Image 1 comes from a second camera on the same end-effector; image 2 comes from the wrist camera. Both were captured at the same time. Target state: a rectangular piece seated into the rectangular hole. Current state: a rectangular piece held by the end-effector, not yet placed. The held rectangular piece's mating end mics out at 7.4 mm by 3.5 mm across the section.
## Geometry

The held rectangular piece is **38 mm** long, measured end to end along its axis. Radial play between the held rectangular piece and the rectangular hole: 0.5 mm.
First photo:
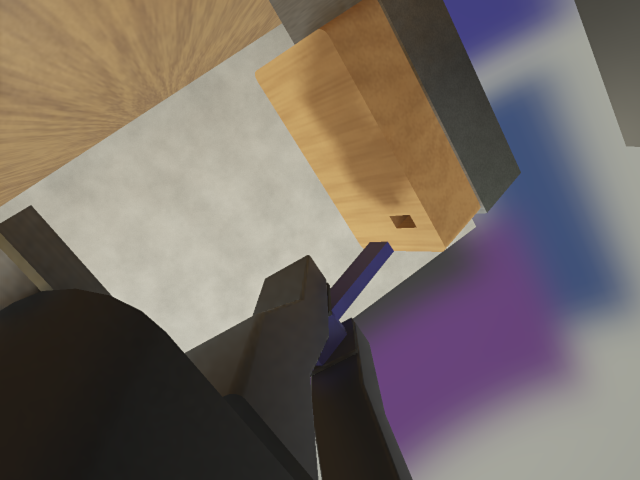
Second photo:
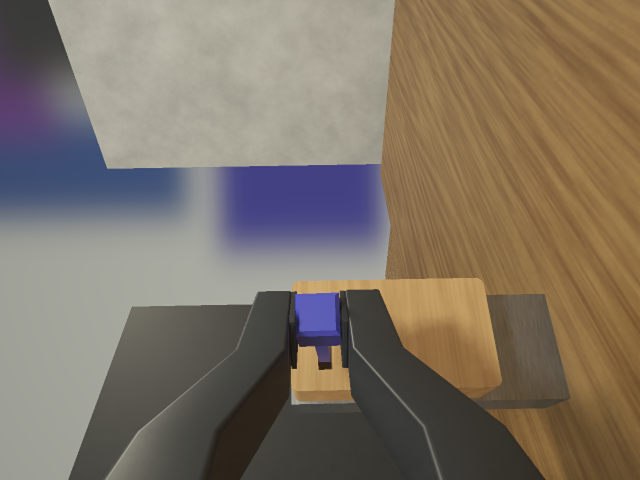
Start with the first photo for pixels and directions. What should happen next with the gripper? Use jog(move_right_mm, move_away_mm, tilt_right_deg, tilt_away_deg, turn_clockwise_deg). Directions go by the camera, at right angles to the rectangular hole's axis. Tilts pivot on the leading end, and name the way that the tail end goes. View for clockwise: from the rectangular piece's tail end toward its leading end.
jog(-0.5, 0.5, -4, 1, 0)

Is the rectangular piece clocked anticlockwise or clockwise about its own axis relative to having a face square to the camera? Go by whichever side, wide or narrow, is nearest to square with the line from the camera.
clockwise
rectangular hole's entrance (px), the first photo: [402, 221]
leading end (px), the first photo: [381, 246]
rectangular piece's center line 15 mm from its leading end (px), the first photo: [350, 284]
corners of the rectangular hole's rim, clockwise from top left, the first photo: [389, 216], [409, 214], [417, 227], [396, 228]
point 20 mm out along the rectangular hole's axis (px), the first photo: [359, 266]
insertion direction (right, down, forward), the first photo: [0.65, -0.62, 0.44]
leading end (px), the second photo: [324, 349]
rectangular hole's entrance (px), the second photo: [325, 356]
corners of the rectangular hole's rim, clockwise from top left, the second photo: [317, 343], [331, 343], [332, 369], [318, 369]
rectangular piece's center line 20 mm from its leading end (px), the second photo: [321, 332]
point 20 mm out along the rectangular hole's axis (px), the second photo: [325, 338]
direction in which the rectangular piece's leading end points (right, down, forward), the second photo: [0.05, 0.43, 0.90]
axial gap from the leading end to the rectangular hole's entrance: 11.1 mm
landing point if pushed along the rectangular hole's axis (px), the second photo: [324, 358]
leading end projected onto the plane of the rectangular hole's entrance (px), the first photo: [404, 222]

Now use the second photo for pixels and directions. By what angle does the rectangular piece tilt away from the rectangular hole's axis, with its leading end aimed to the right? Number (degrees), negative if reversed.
2.8

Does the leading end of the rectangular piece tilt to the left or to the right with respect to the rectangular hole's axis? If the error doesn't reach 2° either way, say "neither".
right
